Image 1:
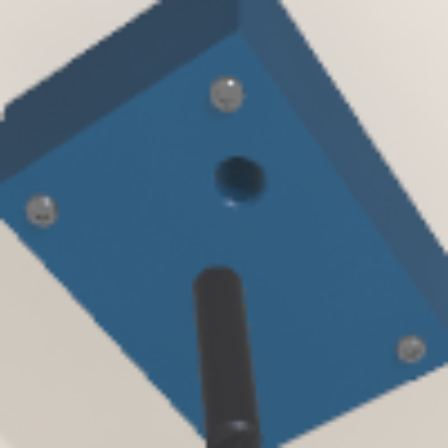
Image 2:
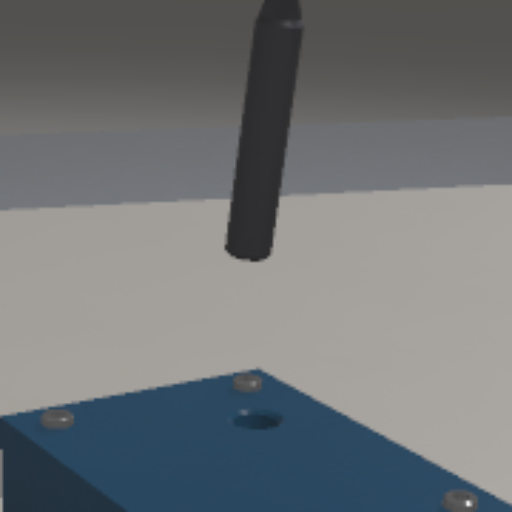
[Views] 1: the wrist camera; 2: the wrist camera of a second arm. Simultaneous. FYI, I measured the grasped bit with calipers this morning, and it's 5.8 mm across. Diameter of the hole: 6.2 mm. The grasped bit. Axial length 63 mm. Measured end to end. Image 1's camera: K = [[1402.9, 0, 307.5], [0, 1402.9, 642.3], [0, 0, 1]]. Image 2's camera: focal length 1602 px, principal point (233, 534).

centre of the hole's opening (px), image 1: (238, 182)
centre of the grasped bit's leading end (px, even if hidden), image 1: (217, 284)
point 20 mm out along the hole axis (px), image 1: (234, 274)
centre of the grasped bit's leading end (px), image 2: (247, 255)
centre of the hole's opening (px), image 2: (255, 418)
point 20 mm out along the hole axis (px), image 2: (261, 268)
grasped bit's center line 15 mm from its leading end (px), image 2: (264, 134)
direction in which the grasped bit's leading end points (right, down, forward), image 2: [-0.13, 0.90, 0.42]
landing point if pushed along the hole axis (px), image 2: (241, 418)
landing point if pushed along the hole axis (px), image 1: (223, 183)
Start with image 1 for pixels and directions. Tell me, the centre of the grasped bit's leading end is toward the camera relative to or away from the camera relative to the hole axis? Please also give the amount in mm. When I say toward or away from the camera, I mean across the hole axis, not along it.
0.3 mm away
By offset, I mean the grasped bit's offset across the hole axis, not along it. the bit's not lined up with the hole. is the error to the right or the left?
to the left
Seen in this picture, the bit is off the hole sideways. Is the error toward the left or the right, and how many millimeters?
Toward the left, 1.9 mm
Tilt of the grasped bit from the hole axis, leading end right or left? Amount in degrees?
5° left
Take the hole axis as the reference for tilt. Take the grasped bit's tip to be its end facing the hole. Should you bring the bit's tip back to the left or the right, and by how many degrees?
The right, 5°
